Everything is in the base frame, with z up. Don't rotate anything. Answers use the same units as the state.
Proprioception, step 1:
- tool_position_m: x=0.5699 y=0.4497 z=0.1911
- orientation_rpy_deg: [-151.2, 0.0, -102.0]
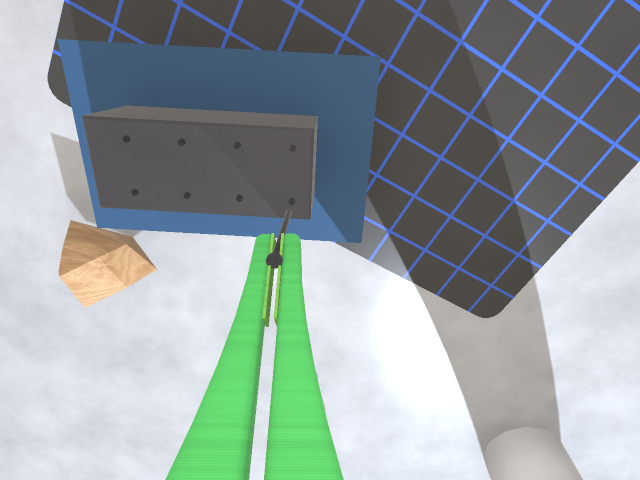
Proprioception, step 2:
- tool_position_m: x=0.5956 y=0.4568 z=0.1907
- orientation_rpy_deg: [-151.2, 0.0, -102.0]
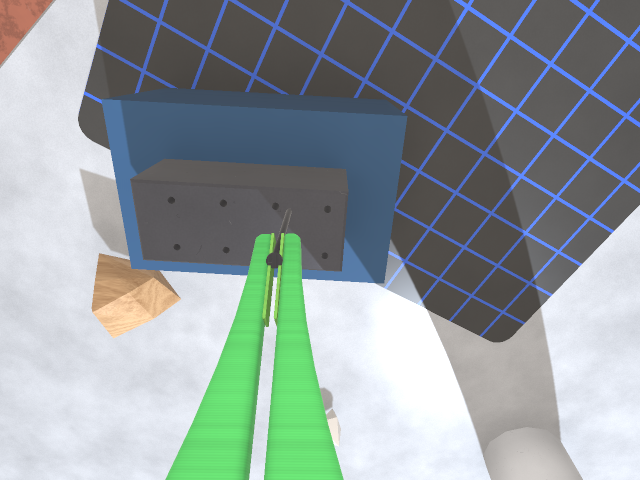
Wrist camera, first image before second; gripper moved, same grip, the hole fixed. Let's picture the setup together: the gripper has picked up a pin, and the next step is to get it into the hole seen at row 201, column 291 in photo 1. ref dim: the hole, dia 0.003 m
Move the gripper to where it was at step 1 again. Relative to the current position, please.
x=-0.0257 y=-0.0071 z=0.0004
